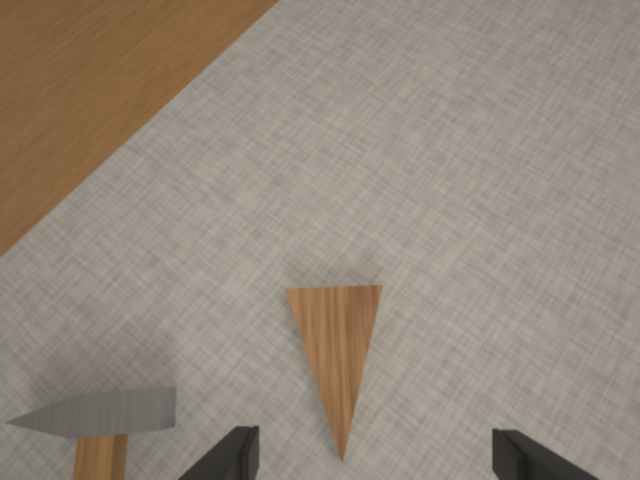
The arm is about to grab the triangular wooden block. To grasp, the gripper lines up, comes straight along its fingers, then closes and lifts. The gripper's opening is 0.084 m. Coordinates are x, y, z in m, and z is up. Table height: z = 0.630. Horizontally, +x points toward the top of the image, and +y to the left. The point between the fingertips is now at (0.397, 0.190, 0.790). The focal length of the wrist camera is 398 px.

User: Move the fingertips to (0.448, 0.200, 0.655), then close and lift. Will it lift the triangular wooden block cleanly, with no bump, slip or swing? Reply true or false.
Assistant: false

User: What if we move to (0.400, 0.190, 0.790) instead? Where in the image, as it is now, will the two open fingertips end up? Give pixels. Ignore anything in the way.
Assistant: (260, 437) and (490, 440)

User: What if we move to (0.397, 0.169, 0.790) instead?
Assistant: (315, 446) and (549, 449)

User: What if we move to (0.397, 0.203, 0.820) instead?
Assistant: (198, 459) and (483, 463)

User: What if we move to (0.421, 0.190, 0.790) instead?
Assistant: (262, 378) and (482, 380)
